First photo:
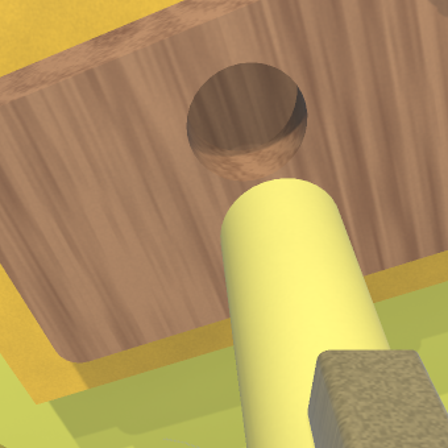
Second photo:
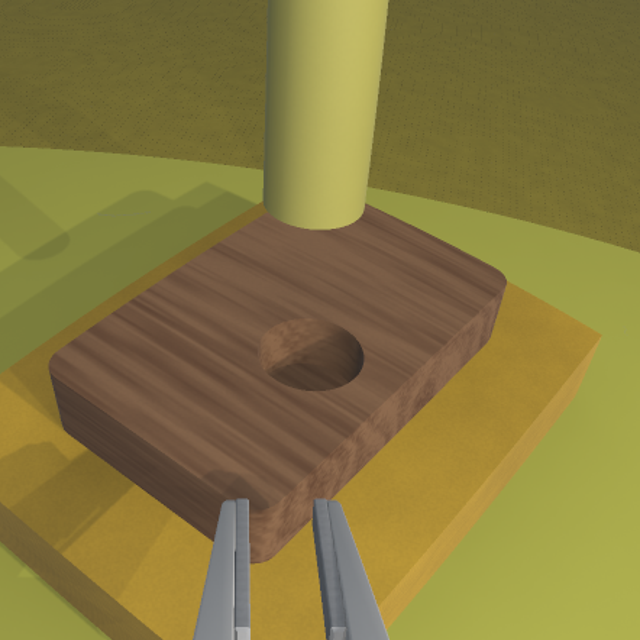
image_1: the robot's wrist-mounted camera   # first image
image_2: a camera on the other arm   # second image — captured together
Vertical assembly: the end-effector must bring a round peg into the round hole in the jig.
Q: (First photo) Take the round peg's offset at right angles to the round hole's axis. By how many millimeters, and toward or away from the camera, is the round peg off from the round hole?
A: 2 mm away from the camera.
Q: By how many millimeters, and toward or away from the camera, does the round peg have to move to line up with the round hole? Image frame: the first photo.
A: 2 mm toward the camera.
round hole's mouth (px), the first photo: (246, 125)
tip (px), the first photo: (280, 234)
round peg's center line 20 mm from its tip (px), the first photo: (297, 304)
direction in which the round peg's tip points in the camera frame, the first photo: [-0.02, -0.67, 0.74]
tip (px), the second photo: (313, 201)
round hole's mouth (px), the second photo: (311, 353)
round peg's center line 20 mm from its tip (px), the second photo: (320, 113)
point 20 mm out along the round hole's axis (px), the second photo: (317, 286)
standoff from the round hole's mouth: 42 mm
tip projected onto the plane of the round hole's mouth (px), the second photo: (301, 352)
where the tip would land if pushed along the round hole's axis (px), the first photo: (255, 131)
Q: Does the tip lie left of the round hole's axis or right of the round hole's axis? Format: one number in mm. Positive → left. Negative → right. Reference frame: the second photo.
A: 2
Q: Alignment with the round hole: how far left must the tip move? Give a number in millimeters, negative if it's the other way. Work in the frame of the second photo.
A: -2
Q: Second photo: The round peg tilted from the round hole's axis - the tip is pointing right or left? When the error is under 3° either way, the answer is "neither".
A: neither
